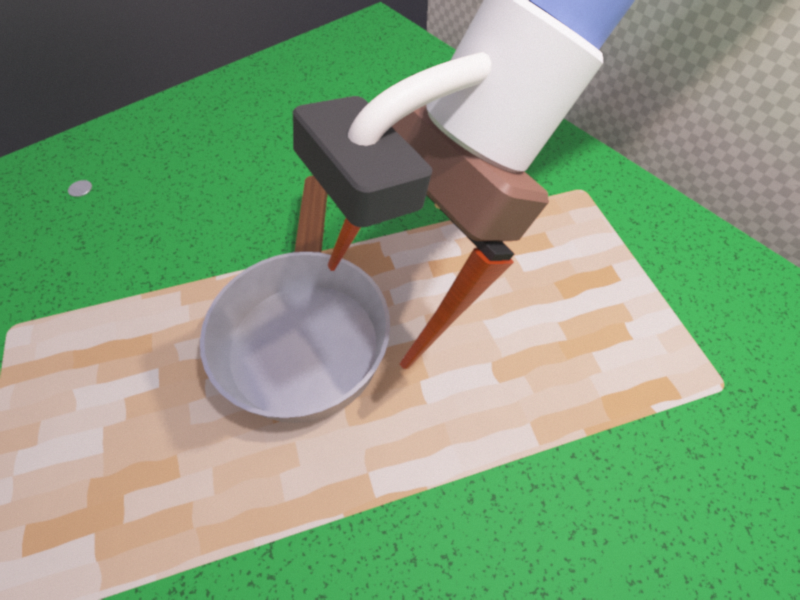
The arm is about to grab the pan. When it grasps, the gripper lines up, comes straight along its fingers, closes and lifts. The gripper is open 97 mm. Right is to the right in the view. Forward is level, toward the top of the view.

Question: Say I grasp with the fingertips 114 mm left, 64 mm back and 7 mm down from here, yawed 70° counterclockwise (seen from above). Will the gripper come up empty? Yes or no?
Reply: Yes
